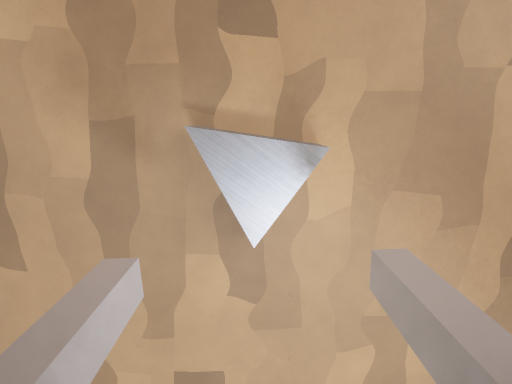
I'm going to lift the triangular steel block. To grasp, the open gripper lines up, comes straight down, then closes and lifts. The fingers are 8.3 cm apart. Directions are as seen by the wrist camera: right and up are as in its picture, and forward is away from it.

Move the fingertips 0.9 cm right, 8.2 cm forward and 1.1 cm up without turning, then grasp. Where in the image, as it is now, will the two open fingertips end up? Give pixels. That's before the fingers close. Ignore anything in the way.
(205, 223) and (333, 218)

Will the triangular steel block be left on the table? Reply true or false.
true

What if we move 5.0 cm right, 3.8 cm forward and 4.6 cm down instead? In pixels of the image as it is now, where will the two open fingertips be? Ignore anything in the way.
(274, 347) and (441, 340)

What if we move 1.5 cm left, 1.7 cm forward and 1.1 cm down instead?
(122, 290) and (319, 283)

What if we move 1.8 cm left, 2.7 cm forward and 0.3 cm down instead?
(125, 265) and (307, 258)

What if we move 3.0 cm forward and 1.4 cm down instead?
(166, 289) and (343, 282)

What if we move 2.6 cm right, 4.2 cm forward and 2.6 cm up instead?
(225, 201) and (388, 195)

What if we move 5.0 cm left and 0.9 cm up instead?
(2, 252) and (232, 245)

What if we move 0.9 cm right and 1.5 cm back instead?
(153, 290) and (418, 281)
